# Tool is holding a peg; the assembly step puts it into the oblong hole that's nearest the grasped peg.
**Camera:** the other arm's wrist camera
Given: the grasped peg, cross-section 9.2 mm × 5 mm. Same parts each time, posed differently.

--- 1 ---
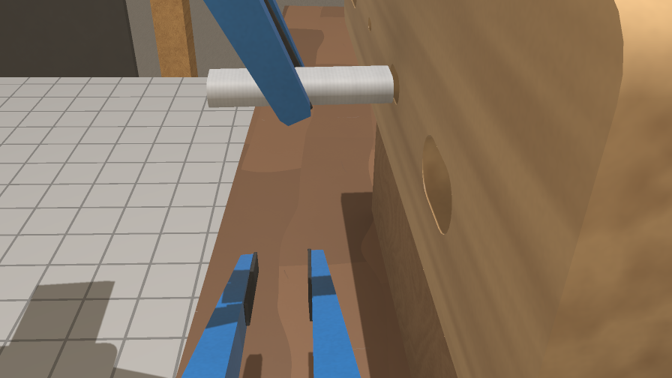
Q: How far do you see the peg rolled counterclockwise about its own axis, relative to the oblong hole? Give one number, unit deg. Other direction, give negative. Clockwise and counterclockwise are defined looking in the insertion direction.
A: 0

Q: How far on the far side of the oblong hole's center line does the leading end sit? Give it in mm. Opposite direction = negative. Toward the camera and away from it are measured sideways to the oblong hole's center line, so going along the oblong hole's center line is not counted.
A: 0.0

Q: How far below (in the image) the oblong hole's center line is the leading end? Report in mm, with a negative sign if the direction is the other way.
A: 0.0

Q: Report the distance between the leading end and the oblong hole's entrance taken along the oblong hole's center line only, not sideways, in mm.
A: 0.9

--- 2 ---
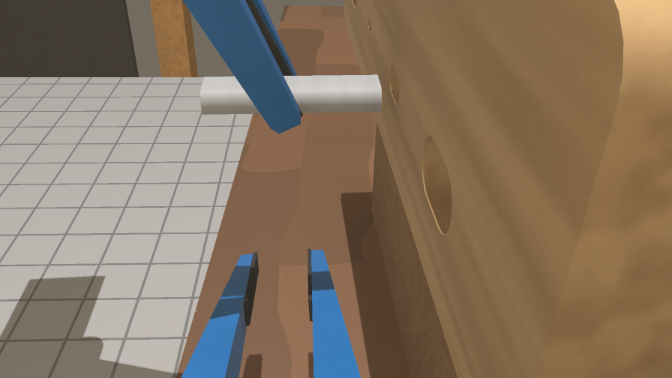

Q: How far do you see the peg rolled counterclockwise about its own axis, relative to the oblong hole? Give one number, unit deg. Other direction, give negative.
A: 0

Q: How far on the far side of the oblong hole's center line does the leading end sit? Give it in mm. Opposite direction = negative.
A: 3.0

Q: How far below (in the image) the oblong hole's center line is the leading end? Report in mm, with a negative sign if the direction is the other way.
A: 1.6

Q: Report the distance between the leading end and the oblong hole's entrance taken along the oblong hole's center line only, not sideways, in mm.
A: 2.4

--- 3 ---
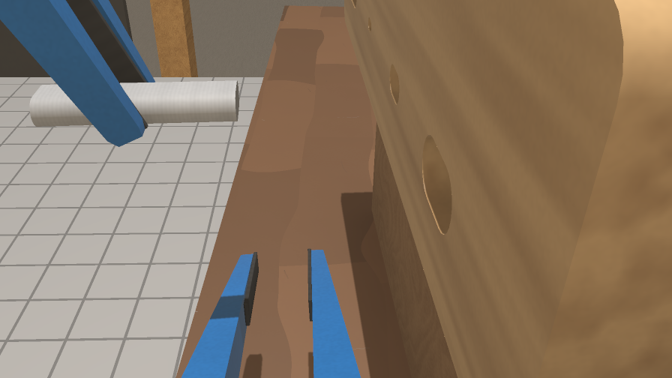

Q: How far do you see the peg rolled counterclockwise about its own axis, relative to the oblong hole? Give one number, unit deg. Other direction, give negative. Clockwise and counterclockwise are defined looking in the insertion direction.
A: 0

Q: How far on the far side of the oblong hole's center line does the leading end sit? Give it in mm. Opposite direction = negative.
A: -5.7

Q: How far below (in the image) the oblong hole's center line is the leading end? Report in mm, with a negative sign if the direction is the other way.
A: 2.2

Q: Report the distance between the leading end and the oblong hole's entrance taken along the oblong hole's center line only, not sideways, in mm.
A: 27.8

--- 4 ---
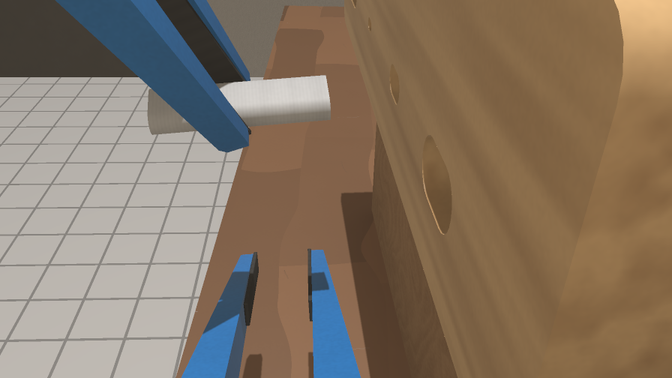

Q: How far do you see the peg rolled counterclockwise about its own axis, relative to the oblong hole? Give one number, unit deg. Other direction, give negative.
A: -24

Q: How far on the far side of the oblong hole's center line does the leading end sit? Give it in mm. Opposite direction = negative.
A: 3.3

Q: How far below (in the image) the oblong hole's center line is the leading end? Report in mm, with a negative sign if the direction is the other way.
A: 2.1

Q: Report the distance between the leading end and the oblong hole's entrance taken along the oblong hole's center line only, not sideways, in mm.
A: 11.9

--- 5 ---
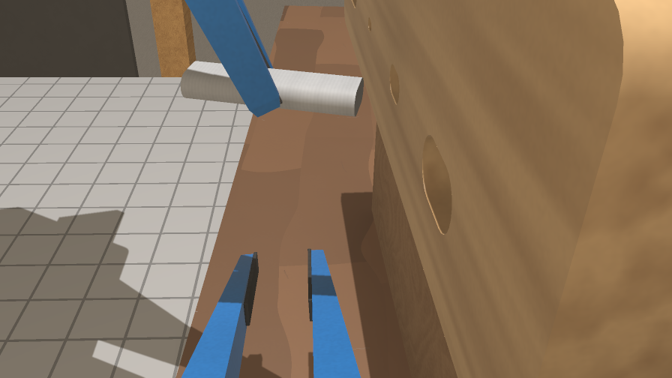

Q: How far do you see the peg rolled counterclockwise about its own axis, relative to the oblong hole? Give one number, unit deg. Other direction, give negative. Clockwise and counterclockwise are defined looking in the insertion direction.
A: -4

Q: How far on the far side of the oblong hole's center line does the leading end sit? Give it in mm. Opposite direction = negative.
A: -1.0

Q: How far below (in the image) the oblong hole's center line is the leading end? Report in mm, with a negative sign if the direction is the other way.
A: 2.1

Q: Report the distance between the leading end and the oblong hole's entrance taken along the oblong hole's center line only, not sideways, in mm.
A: 6.6

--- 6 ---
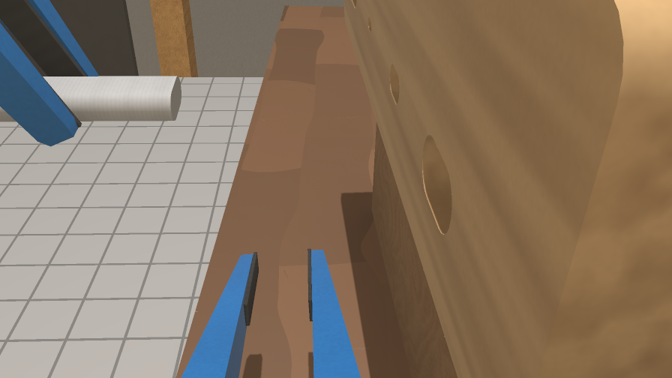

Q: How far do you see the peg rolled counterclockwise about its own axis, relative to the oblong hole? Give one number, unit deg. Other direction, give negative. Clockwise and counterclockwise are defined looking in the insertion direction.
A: -6

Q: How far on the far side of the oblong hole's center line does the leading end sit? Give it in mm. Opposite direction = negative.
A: -8.6

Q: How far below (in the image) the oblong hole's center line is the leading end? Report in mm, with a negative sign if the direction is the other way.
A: 1.5

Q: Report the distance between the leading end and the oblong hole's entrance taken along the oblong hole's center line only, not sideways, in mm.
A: 37.4

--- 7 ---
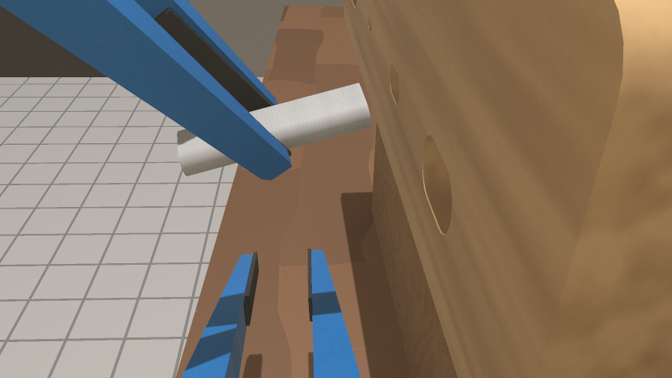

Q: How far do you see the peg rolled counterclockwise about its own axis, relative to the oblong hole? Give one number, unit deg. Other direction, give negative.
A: -13

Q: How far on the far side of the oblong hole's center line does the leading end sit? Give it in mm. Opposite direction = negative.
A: -6.6

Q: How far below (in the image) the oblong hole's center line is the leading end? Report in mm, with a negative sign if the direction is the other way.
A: 3.4

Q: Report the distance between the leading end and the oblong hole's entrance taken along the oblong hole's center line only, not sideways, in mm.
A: 6.2

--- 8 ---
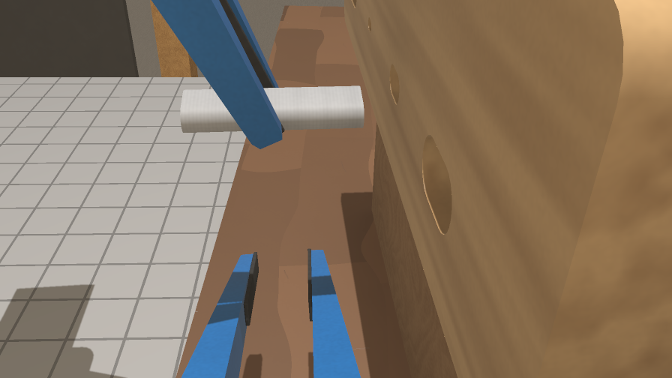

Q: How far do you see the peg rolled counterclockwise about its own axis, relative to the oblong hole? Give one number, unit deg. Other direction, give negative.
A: -12

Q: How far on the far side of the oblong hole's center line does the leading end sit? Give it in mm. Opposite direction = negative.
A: 1.7

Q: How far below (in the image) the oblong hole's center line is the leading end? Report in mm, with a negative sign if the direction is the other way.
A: 3.9

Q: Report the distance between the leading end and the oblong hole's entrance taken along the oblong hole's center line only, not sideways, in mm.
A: 5.9
